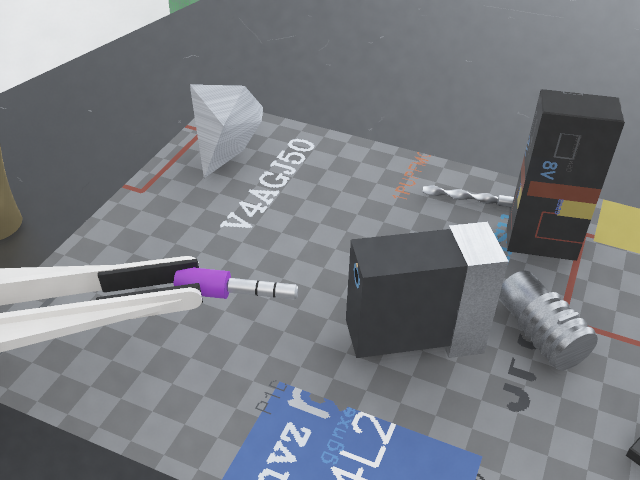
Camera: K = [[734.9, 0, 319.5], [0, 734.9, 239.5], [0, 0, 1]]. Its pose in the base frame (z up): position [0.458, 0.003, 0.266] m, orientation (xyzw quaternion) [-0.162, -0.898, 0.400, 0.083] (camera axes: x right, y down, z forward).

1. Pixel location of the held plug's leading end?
x=297, y=292
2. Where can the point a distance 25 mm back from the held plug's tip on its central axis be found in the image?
x=239, y=286
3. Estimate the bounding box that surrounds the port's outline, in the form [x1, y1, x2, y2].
[354, 268, 358, 283]
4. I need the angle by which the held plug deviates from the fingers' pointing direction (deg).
18
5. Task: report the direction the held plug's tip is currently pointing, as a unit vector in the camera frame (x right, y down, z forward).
[0.99, 0.10, -0.10]
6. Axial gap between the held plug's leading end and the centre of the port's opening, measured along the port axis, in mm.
25.2 mm
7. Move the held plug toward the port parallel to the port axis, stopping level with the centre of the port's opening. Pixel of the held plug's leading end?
x=356, y=285
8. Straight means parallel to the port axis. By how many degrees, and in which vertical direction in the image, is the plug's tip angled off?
12° down
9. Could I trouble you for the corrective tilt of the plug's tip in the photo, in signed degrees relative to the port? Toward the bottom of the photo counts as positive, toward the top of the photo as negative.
-12°
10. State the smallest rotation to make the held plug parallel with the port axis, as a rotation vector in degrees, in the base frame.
[0, -1, 18]
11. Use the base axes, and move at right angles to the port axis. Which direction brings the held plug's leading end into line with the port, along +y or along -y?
-y
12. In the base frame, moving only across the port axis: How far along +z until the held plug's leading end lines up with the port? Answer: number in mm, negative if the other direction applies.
+4.5
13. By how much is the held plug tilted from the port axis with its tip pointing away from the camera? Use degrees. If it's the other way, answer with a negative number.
-13
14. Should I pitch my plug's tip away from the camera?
Yes.
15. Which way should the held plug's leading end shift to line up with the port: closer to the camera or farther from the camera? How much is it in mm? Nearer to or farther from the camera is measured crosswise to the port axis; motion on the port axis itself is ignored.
Unclear from this view: probably between 9.0 mm closer and 1.0 mm farther. I'd look again from closer, or from another side.
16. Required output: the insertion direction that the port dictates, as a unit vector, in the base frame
[-0.98, 0.18, 0.00]
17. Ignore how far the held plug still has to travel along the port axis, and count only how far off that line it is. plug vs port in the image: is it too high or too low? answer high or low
low
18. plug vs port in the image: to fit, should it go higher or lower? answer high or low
high
